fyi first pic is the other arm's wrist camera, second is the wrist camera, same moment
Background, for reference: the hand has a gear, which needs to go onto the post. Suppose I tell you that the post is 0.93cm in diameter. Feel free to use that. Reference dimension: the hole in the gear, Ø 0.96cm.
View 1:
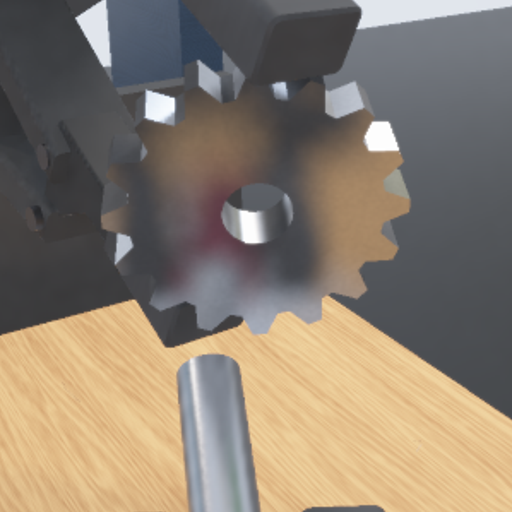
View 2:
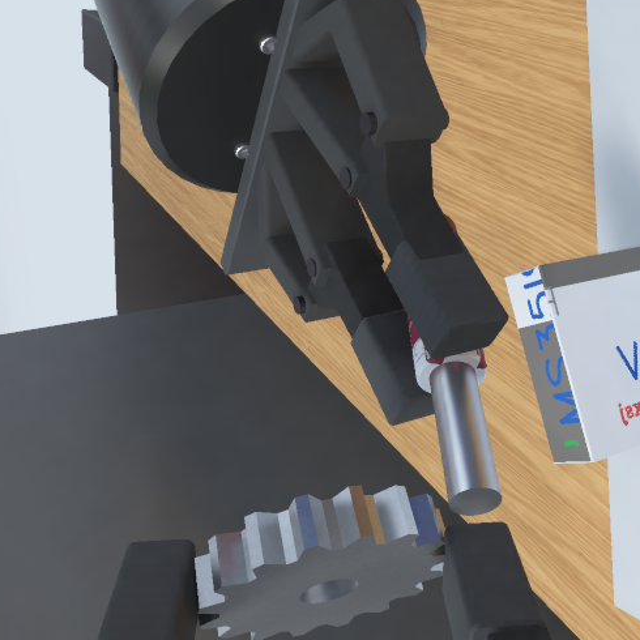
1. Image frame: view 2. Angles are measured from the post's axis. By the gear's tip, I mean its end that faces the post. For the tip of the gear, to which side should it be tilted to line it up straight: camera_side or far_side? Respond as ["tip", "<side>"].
["tip", "far_side"]

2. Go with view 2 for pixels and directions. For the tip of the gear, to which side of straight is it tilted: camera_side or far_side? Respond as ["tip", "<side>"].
["tip", "camera_side"]

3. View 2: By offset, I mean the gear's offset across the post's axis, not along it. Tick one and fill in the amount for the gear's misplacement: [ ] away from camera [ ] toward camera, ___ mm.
Toward camera, 2.0 mm

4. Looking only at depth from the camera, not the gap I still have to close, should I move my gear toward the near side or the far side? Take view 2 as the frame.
Toward the far side.

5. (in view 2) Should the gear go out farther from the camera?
Yes

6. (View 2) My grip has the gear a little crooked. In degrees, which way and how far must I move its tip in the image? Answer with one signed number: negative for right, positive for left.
-9°

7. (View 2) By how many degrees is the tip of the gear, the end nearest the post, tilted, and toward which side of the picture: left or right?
9° to the left

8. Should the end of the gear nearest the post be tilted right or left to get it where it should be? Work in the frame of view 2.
right

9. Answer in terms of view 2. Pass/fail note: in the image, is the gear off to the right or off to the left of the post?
Off to the left

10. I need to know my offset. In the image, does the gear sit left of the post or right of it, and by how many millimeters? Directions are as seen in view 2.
Left of it, 27.1 mm

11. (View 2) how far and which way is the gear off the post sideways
27.1 mm left
